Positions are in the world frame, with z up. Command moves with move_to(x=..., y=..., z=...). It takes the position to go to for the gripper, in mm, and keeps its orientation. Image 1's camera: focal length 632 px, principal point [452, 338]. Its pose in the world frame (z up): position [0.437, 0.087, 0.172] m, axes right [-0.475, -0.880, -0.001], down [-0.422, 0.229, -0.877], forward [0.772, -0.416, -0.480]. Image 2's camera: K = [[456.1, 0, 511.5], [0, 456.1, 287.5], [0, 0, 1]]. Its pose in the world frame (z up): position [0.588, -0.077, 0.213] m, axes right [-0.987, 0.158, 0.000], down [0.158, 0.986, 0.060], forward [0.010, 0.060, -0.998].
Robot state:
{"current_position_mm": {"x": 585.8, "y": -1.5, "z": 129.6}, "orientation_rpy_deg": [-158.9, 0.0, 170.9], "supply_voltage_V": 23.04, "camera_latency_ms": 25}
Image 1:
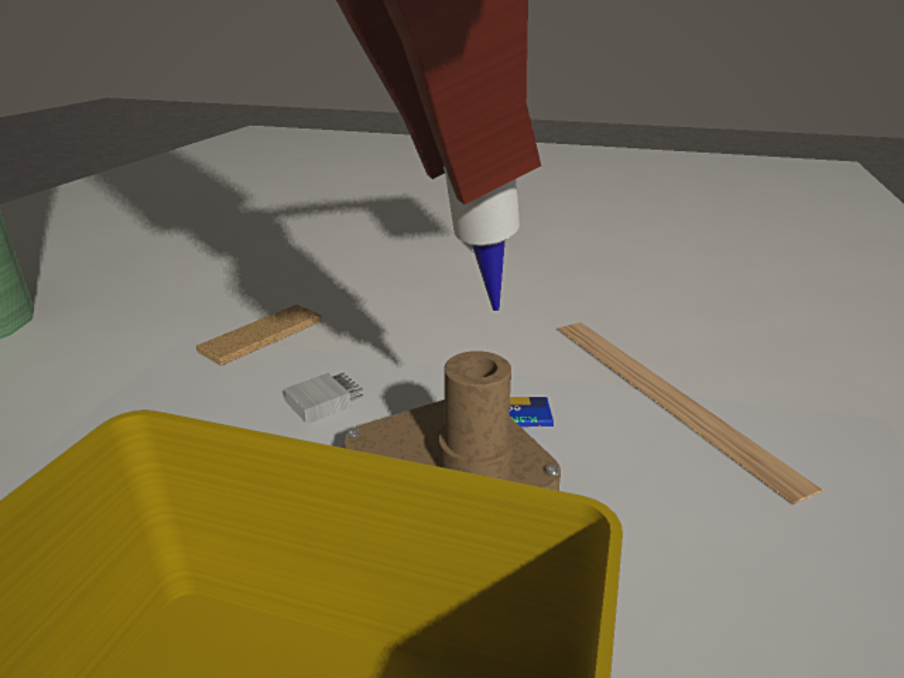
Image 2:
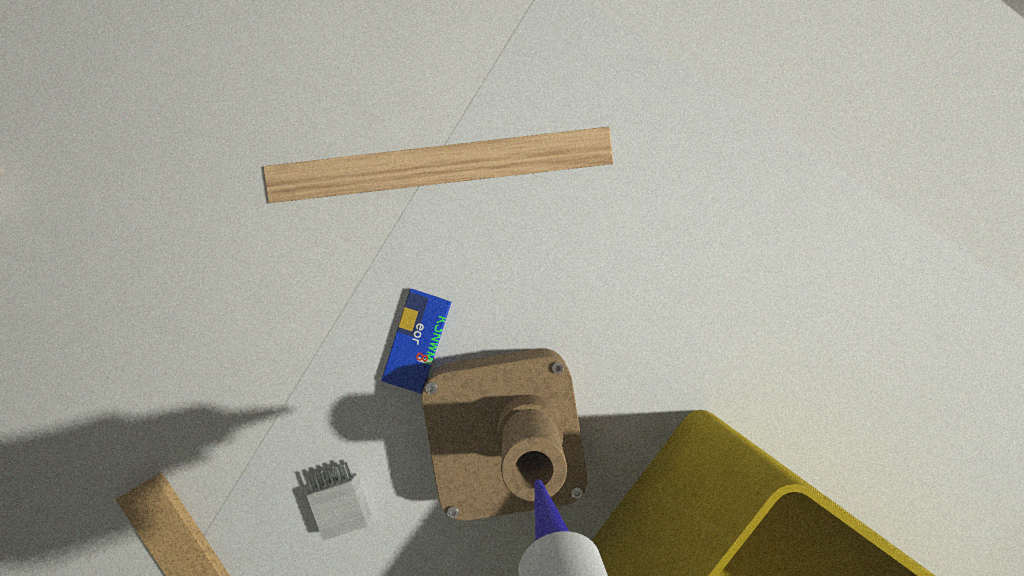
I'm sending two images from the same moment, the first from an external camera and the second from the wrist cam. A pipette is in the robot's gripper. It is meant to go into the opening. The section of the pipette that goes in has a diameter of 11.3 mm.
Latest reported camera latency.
25 ms
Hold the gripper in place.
move_to(x=585.8, y=-1.5, z=129.6)
